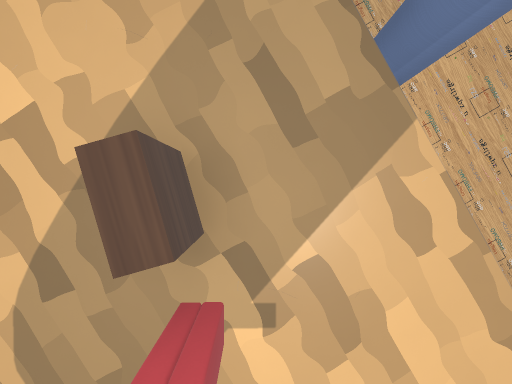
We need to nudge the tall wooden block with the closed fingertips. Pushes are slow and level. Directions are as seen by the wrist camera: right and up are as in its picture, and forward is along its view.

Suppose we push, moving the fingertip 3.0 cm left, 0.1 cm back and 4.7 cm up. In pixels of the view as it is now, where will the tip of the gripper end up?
(137, 224)

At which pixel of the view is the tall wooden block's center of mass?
(154, 200)

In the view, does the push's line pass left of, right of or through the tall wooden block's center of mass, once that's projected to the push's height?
Left of it

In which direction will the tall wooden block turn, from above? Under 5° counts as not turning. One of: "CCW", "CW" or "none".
CW

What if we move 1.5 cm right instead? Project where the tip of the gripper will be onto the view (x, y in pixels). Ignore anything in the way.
(234, 323)

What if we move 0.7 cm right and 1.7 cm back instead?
(210, 344)

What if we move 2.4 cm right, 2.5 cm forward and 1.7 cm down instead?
(252, 331)
